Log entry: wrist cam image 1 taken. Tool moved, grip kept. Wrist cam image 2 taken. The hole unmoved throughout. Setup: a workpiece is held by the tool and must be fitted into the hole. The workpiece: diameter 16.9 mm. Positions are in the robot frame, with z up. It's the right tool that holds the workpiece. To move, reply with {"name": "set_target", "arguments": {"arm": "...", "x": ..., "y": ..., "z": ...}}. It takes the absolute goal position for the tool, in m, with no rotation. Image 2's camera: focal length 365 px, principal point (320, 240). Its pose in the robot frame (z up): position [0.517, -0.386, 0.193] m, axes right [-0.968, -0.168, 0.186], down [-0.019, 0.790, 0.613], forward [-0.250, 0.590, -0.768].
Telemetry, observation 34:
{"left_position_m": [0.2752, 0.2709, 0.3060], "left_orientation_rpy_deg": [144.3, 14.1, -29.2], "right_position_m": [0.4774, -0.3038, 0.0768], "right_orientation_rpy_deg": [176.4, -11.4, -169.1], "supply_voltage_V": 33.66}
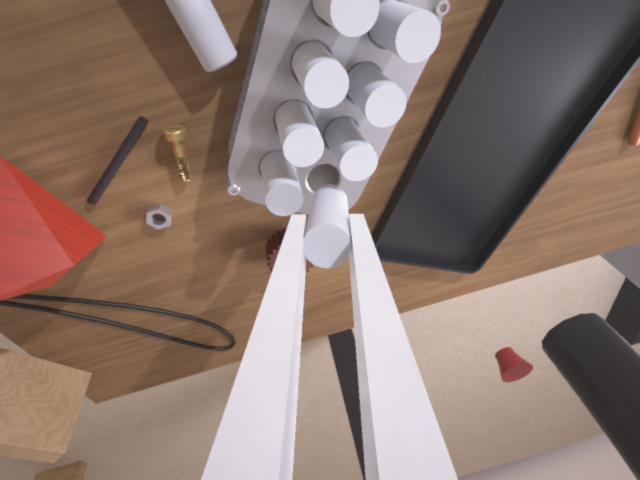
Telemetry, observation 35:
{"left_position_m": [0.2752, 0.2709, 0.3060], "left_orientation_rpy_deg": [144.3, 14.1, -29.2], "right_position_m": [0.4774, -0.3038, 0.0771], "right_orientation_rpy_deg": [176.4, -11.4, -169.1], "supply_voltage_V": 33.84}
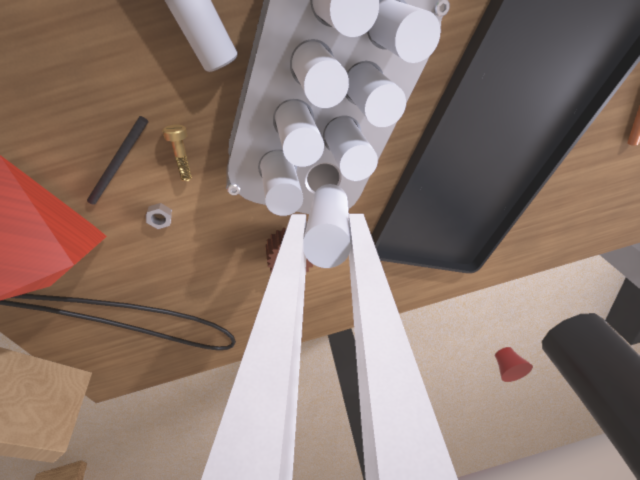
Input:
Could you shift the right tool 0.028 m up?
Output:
{"name": "set_target", "arguments": {"arm": "right", "x": 0.4774, "y": -0.3038, "z": 0.1051}}
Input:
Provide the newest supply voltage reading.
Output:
33.84 V
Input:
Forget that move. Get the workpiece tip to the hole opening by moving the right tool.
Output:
{"name": "set_target", "arguments": {"arm": "right", "x": 0.4765, "y": -0.3041, "z": 0.0561}}
